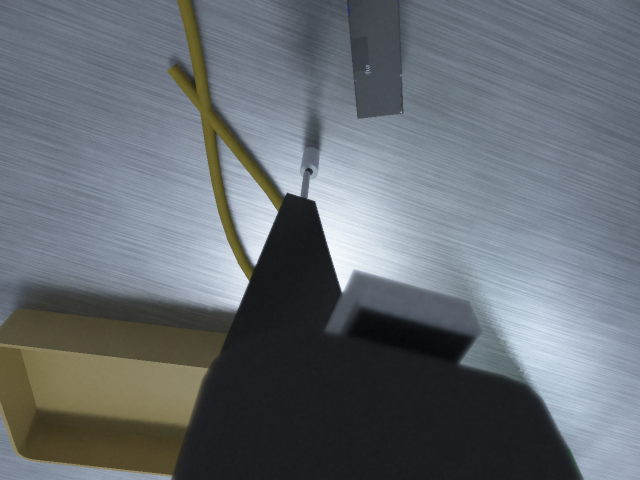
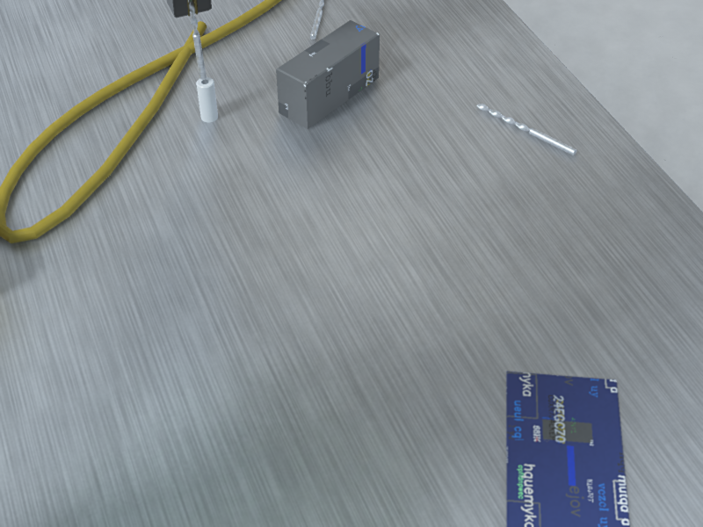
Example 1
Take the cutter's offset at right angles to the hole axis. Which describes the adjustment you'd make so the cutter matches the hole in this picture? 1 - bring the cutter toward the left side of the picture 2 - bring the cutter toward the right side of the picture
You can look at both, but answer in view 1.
2
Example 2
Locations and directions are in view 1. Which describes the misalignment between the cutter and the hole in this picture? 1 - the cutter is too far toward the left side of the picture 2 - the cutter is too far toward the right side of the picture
1
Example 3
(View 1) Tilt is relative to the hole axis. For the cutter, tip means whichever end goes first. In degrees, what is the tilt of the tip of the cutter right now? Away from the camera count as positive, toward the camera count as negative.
-2°
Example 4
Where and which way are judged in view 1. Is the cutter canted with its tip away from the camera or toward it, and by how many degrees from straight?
Tip toward the camera, 2°
